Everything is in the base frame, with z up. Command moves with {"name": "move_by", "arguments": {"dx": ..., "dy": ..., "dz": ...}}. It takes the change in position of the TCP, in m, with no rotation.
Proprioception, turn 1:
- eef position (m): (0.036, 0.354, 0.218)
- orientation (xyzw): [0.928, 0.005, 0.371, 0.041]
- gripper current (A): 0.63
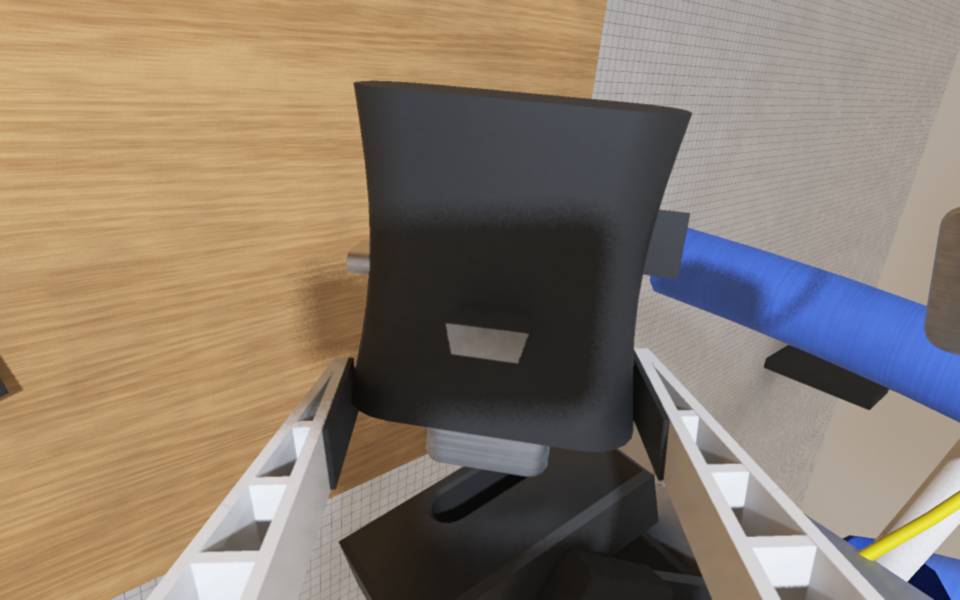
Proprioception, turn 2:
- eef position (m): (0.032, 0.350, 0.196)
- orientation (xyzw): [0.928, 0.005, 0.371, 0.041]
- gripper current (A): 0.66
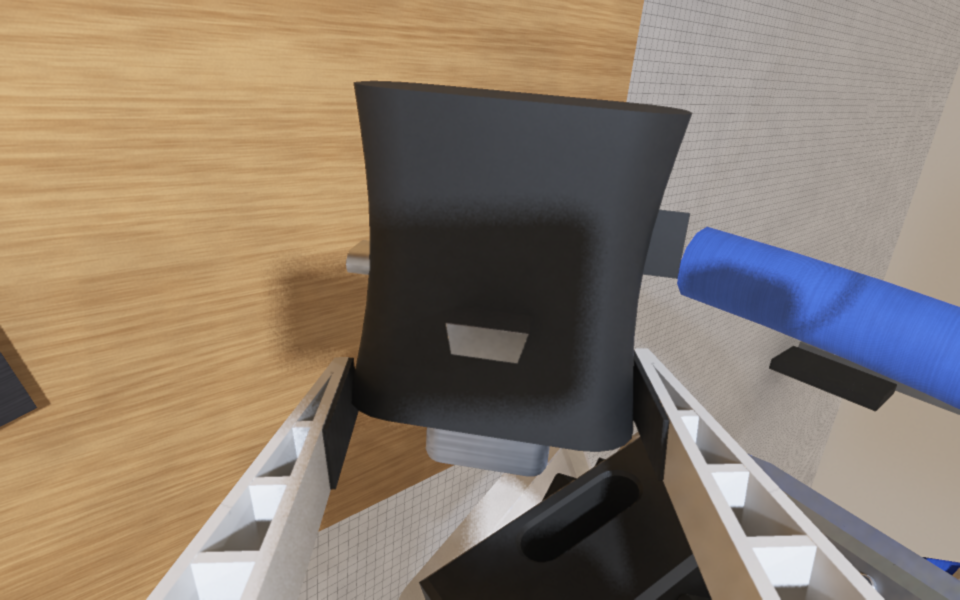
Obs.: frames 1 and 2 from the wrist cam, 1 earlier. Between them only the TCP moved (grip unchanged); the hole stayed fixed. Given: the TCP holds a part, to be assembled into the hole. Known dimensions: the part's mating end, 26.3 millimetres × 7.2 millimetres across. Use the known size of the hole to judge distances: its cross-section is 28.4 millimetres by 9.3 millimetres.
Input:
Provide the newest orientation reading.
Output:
[0.928, 0.005, 0.371, 0.041]
